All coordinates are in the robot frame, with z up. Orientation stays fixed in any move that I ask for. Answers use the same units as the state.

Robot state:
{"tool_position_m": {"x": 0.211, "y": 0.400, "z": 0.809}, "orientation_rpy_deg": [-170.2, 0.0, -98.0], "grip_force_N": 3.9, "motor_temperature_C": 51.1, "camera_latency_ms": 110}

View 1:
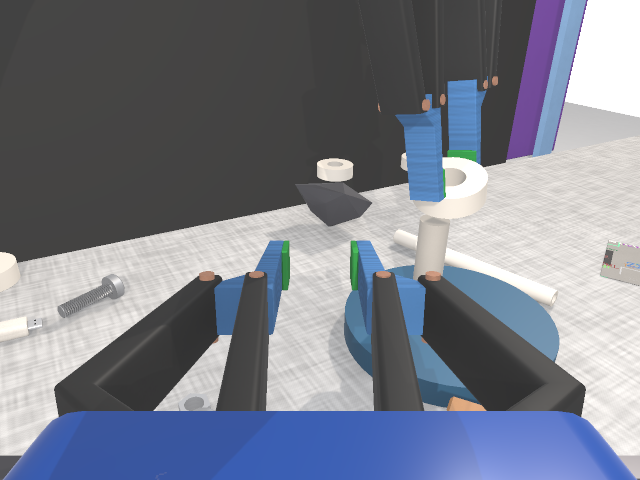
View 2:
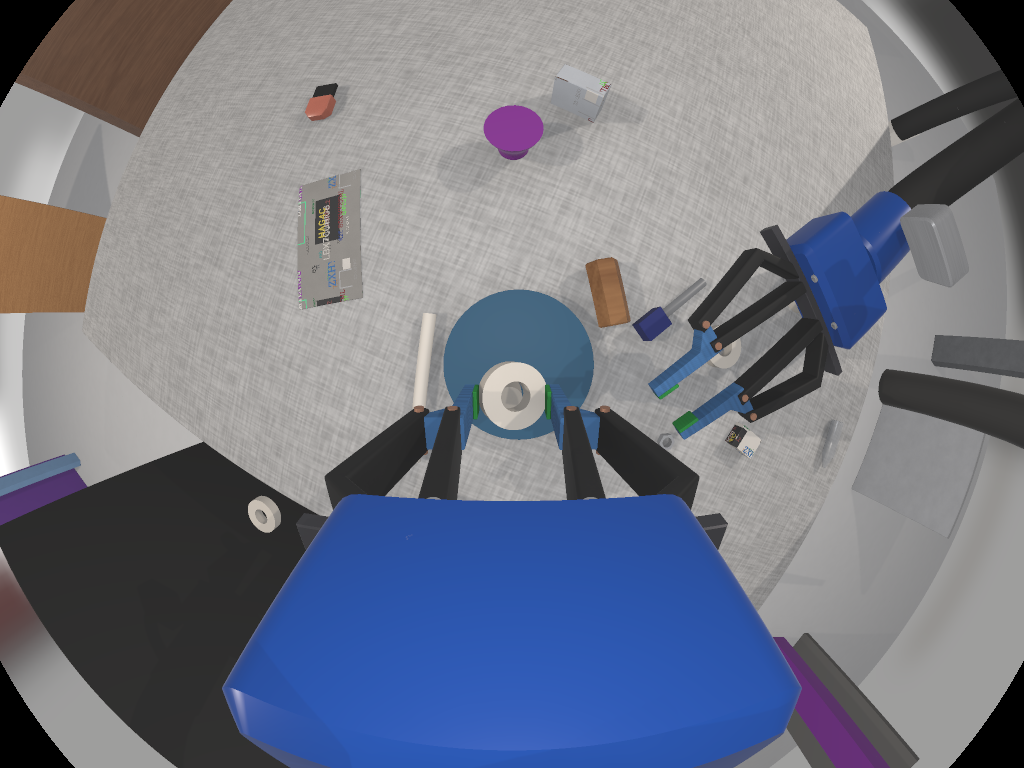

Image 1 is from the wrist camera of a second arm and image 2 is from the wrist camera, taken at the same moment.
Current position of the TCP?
{"x": 0.211, "y": 0.400, "z": 0.809}
